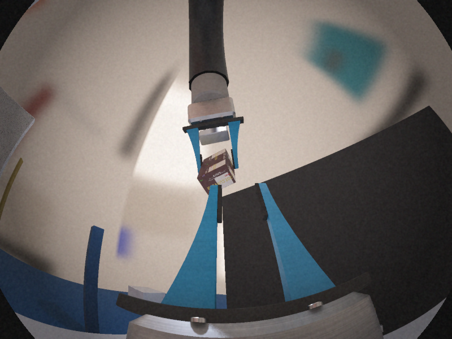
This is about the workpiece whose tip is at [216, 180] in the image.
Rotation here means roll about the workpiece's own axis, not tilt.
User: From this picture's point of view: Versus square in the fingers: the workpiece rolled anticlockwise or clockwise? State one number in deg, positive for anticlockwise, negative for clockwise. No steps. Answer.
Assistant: 19
